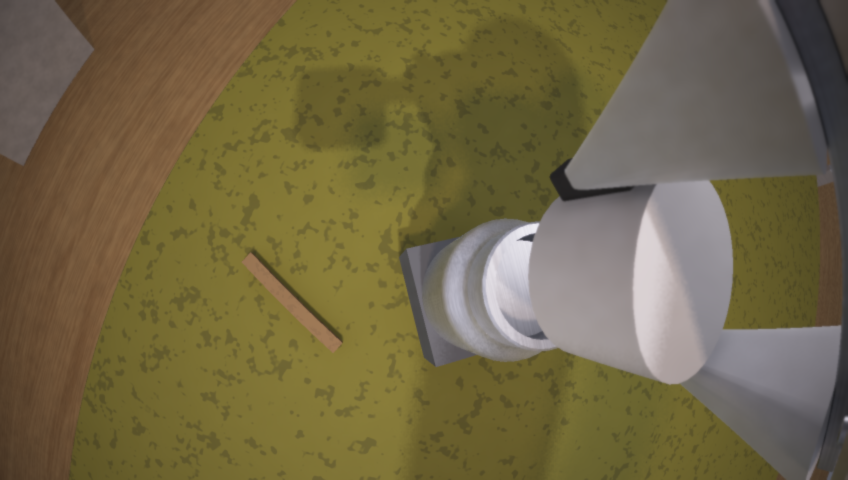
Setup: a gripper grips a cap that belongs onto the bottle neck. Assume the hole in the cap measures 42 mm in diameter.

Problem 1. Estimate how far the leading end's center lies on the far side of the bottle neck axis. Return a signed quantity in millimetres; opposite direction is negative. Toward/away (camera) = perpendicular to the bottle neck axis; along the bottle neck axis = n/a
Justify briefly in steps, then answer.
Leading end at x=594, y=270, bottle neck at x=544, y=285
Gap along the axis ≈ 20.9 mm
Pushed straight on, it lands at x=556, y=277
Its miss has a component of 12.4 px away from the camera
Scale that way ≈ 2.71 px/mm
Offset = 12.4 / 2.71 = 4.6 mm
=> 4.6
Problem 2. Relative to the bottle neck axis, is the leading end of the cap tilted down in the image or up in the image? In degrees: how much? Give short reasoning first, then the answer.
Leading end at x=594, y=270
30 mm back along its center line: x=690, y=275
If it were straight, that would be at x=676, y=255
The difference has a component of 22.9 px down in the image
At about 4.84 px/mm, that's 22.9 / 4.84 = 4.7 mm
Its tail end leans asin(4.7 / 30) = 9° that way, so its leading end points up in the image
=> up, 9°
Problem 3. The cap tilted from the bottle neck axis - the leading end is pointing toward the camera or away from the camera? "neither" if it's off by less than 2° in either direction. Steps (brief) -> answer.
Leading end at x=594, y=270
30 mm back along its center line: x=690, y=275
If it were straight, that would be at x=676, y=255
The difference has a component of 13.7 px away from the camera
At about 2.86 px/mm, that's 13.7 / 2.86 = 4.8 mm
Its tail end leans asin(4.8 / 30) = 9° that way, so its leading end points toward the camera
=> toward
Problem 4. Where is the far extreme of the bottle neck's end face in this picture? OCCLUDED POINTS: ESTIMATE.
x=594, y=278
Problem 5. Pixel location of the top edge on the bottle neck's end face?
x=536, y=223
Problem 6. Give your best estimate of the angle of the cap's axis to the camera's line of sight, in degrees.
47°
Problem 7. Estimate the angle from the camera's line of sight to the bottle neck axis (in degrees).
29°
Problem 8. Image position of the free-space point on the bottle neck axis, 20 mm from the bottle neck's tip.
x=580, y=281
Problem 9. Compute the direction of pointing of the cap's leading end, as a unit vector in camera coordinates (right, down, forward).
[-0.34, 0.02, 0.94]
